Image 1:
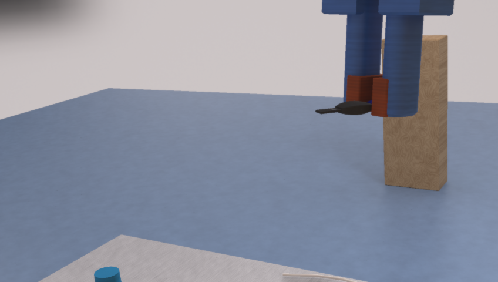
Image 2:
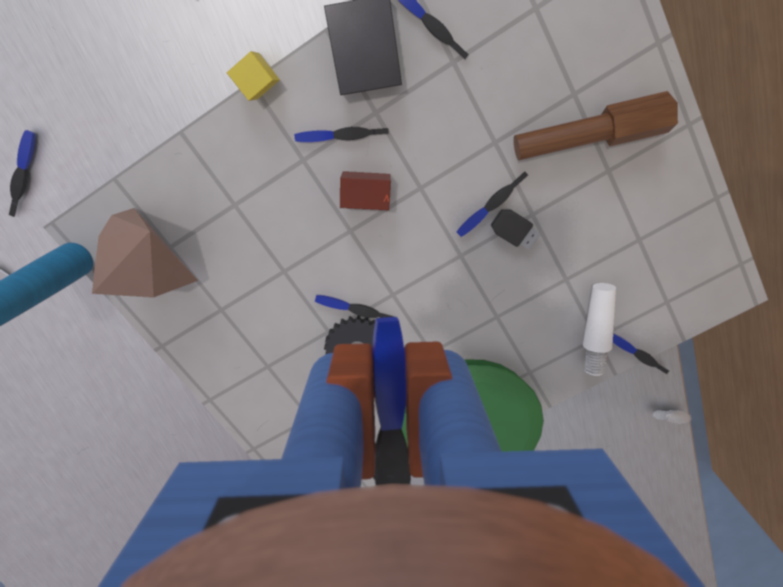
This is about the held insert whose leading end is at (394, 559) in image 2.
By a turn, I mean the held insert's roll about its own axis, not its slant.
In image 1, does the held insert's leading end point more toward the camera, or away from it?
Toward
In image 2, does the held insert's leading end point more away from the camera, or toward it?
Away
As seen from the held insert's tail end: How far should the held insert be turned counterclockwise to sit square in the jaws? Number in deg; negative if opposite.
-8
